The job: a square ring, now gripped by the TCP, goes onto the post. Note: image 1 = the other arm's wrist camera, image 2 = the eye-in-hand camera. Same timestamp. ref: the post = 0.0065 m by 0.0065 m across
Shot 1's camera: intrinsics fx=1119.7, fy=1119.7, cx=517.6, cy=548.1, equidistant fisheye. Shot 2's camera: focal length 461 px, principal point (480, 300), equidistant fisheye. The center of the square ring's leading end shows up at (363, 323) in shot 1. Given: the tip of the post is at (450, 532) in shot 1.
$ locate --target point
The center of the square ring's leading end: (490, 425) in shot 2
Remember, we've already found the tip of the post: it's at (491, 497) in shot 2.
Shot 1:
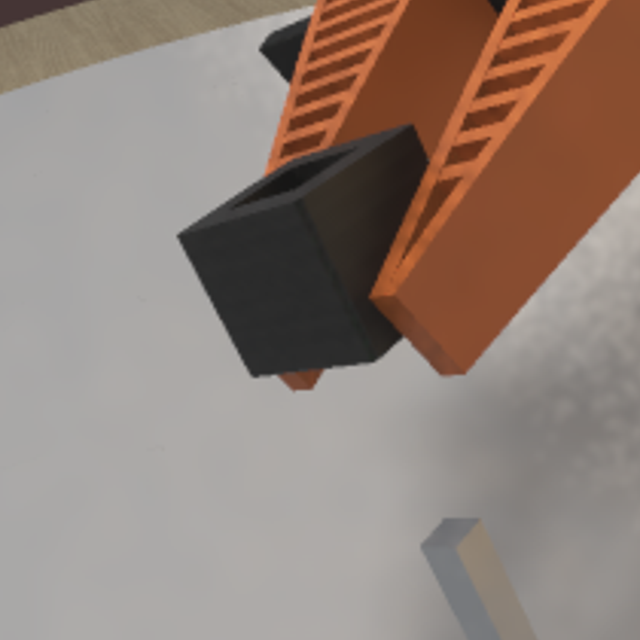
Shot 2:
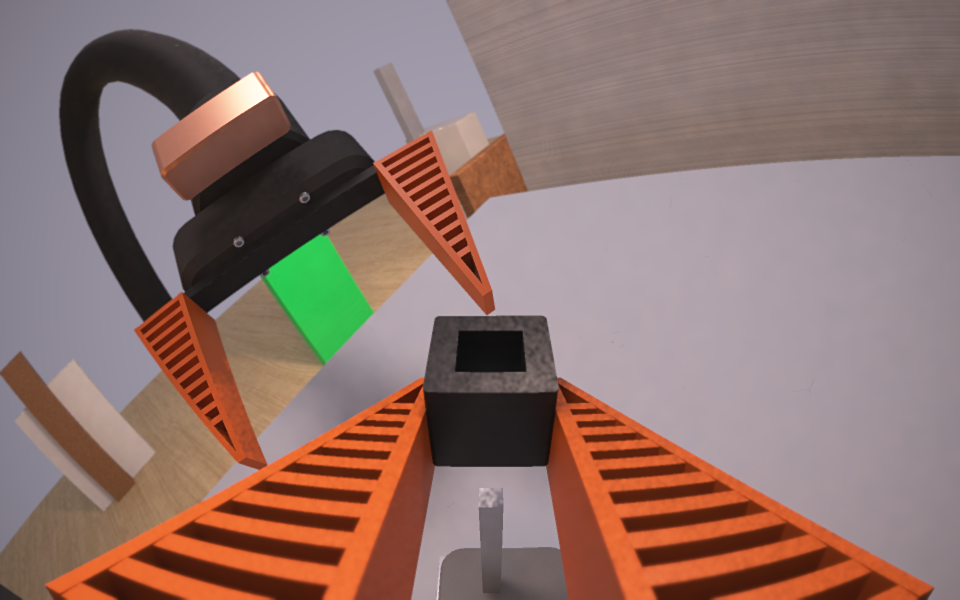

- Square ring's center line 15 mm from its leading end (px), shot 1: (313, 219)
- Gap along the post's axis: 31.7 mm
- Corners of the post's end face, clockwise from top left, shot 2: (479, 487), (503, 487), (503, 507), (478, 507)
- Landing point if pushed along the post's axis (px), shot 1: (458, 522)
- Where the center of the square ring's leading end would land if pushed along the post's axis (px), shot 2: (491, 504)
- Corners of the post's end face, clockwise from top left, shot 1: (444, 517), (480, 518), (455, 548), (419, 546)
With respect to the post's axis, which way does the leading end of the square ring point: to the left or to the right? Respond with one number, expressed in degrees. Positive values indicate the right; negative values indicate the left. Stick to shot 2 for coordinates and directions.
0
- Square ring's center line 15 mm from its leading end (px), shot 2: (490, 373)
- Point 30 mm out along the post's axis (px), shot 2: (490, 423)
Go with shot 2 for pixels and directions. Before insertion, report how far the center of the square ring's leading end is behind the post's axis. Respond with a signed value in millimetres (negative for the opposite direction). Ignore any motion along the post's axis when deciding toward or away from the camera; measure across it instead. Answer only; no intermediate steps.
-2.3
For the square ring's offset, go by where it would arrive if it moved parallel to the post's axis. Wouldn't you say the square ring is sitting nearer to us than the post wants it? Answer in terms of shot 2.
Yes
